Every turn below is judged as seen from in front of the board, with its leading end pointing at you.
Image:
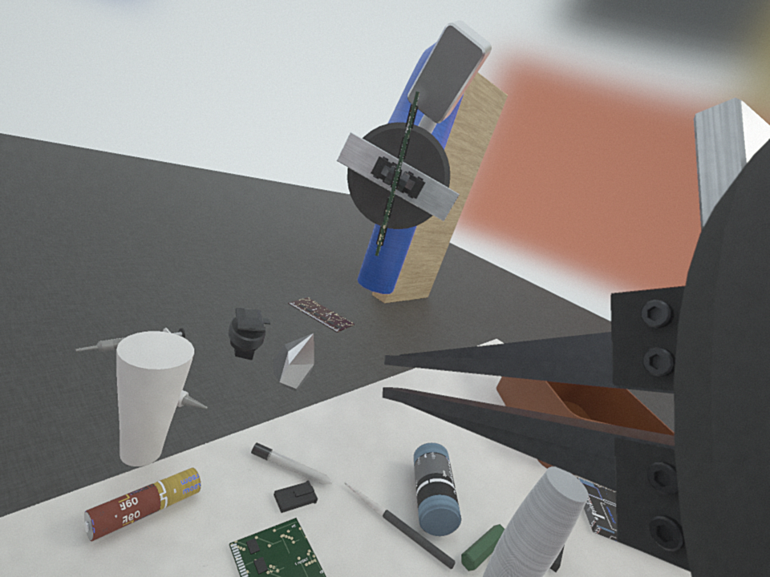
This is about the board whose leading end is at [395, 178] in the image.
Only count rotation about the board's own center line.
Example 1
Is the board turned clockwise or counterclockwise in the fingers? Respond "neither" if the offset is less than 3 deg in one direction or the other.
counterclockwise

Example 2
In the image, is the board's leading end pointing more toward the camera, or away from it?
toward

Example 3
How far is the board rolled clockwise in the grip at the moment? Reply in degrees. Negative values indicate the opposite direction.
-14
